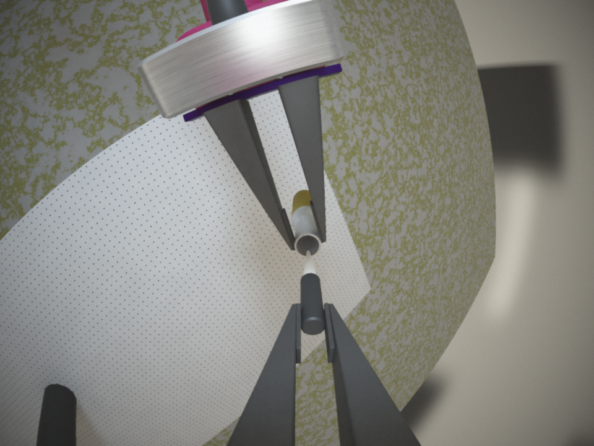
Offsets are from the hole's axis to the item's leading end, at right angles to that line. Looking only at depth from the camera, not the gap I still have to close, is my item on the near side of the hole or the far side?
It's on the far side.

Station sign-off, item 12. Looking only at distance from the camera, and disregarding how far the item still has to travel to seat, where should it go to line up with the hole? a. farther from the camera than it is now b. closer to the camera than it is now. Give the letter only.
b

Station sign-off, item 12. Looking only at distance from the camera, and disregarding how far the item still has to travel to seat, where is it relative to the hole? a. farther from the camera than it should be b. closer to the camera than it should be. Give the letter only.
a
